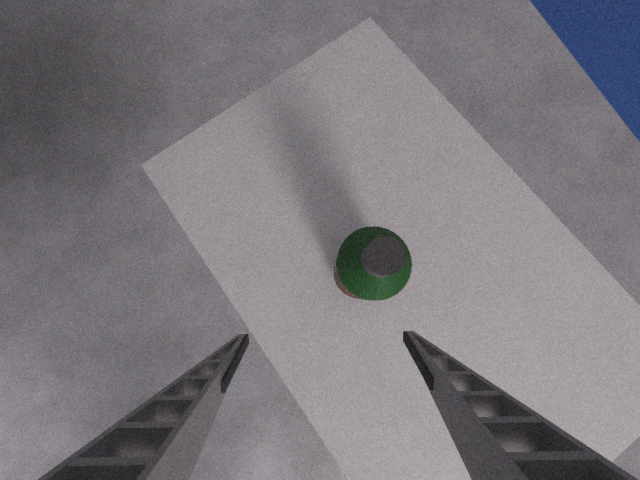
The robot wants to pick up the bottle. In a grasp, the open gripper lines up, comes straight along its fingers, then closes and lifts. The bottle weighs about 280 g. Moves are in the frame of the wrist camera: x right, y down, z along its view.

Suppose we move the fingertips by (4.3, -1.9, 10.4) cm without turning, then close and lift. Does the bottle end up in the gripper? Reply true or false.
true

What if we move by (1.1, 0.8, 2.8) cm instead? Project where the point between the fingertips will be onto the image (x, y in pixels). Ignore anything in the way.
(342, 334)

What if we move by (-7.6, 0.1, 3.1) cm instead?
(200, 322)

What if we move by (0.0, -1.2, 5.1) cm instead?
(324, 294)

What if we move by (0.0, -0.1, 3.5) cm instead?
(324, 316)

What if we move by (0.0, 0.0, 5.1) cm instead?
(324, 312)

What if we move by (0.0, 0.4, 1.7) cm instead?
(325, 334)

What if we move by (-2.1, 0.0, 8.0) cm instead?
(297, 302)

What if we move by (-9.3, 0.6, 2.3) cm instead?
(166, 334)
